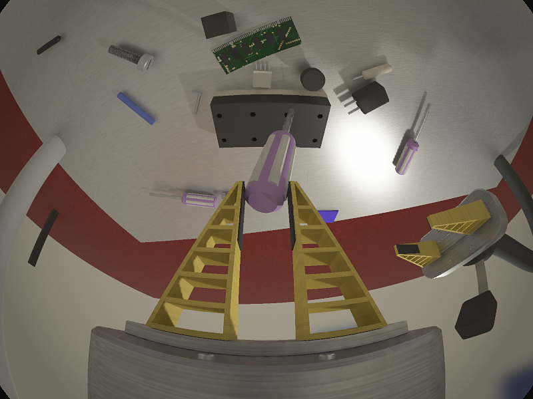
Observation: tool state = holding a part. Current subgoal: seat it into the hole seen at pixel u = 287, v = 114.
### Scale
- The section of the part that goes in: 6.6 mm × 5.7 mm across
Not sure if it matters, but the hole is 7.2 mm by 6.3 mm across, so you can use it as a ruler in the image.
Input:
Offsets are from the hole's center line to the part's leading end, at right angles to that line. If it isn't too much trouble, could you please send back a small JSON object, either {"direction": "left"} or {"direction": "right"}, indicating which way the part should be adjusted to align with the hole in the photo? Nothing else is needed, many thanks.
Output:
{"direction": "left"}

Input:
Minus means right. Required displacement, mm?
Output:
5.8 mm

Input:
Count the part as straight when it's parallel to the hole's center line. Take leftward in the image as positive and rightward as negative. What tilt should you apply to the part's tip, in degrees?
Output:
9°

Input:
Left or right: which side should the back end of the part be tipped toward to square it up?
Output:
Right

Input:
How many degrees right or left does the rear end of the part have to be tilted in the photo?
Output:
9° right.

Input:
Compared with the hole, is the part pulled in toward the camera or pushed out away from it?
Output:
Pulled in

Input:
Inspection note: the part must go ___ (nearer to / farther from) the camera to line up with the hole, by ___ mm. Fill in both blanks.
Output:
Farther from, 12.6 mm

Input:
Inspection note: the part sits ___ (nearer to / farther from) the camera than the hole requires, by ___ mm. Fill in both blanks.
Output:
Nearer to, 12.6 mm

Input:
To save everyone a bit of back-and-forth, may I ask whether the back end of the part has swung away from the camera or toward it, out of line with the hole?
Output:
Toward

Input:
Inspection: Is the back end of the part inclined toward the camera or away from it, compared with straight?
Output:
The back end is inclined 14° toward the camera.

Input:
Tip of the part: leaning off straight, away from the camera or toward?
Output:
Away
